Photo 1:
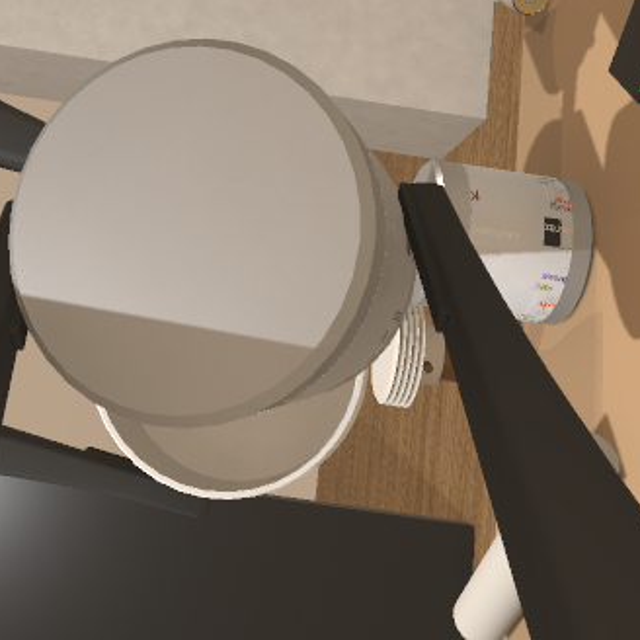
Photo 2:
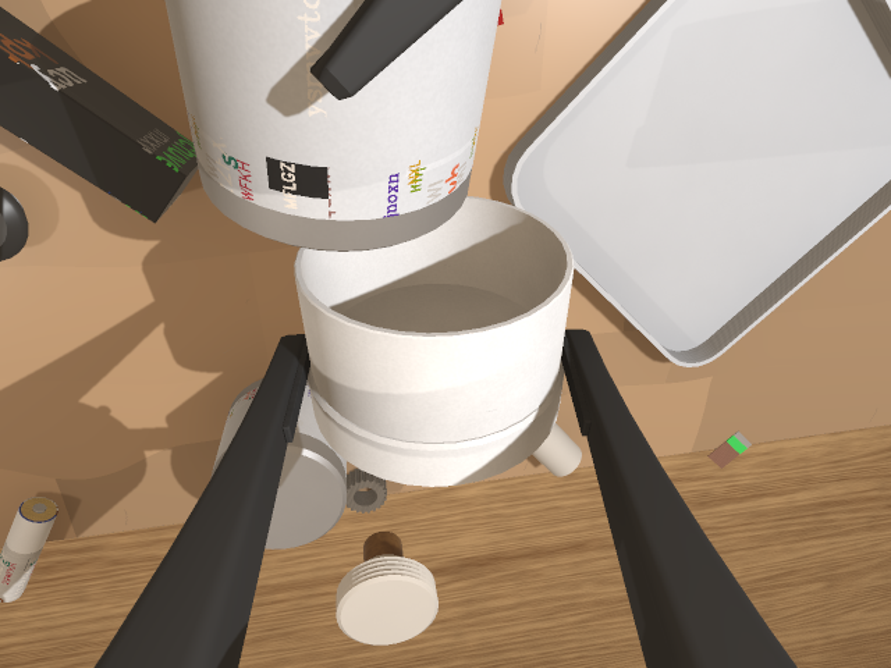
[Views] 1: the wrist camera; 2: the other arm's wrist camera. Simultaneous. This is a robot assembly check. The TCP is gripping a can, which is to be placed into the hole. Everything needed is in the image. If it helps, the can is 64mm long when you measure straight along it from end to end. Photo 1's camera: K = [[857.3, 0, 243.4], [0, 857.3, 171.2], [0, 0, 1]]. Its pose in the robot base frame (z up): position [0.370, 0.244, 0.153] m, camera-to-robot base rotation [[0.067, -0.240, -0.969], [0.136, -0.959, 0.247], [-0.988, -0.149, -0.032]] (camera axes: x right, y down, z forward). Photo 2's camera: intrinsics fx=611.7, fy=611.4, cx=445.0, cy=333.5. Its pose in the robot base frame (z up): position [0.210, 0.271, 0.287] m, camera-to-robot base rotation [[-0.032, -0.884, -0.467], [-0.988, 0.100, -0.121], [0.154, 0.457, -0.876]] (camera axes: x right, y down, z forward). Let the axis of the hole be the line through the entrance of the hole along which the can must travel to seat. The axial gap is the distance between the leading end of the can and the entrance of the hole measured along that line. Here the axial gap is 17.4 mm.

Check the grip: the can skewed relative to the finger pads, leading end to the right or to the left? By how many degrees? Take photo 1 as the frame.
right, 18°
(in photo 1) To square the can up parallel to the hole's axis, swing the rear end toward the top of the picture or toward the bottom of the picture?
up
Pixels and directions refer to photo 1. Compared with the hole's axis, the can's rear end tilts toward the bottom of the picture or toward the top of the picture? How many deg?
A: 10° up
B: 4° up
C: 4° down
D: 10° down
C
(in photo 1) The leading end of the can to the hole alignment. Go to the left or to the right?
left
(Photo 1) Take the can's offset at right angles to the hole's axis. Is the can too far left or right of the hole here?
right
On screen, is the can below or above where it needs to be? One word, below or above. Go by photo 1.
above
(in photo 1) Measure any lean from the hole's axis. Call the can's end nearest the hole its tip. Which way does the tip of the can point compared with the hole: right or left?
Right
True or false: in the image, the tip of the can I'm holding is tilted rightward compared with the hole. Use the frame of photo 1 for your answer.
True
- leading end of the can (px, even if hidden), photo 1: (278, 258)
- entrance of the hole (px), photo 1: (225, 349)
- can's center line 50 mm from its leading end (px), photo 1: (205, 233)
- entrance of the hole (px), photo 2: (434, 252)
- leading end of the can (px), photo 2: (339, 173)
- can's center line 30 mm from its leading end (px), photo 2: (338, 46)
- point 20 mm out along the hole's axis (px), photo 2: (432, 176)
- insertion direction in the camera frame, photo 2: [0.00, 0.79, 0.61]
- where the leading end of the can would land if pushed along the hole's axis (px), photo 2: (347, 237)
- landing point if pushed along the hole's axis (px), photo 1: (283, 270)
